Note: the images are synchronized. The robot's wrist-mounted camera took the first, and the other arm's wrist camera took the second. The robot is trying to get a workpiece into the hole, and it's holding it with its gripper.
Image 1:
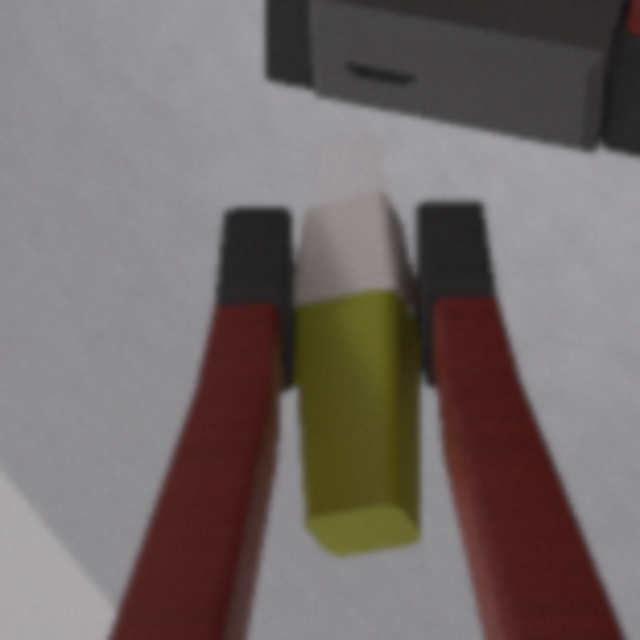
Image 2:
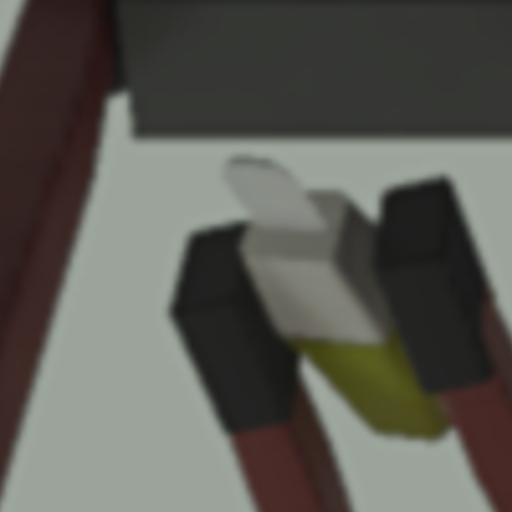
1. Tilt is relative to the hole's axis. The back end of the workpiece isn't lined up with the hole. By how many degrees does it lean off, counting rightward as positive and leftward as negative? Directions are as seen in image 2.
+20°

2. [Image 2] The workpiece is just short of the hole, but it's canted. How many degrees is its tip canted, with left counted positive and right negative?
+20°

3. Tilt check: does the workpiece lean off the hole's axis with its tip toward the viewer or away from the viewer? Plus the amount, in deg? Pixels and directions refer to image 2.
toward, 5 degrees

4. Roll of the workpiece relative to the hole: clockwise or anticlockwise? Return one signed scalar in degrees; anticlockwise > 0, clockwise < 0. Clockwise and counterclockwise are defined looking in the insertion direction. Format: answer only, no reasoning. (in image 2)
17

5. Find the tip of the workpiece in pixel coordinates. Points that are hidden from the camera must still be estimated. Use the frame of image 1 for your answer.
[351, 138]

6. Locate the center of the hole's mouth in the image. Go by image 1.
[381, 77]

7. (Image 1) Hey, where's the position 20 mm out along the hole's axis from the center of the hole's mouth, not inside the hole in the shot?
[322, 204]

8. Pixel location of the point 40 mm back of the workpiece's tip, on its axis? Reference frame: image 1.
[361, 479]

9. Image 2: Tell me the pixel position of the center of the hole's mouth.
[247, 74]

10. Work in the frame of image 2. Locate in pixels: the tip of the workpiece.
[251, 161]

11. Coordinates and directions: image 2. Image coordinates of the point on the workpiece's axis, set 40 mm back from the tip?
[399, 374]

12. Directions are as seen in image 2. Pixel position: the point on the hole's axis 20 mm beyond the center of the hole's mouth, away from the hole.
[255, 230]

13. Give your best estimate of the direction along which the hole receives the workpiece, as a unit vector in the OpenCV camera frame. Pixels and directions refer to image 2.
[0.00, -0.75, -0.66]

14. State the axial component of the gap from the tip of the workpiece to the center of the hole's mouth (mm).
10 mm

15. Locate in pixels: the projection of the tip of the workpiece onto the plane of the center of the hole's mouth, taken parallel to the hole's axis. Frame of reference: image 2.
[247, 77]

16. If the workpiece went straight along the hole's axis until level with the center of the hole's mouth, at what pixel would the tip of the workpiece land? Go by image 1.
[380, 75]
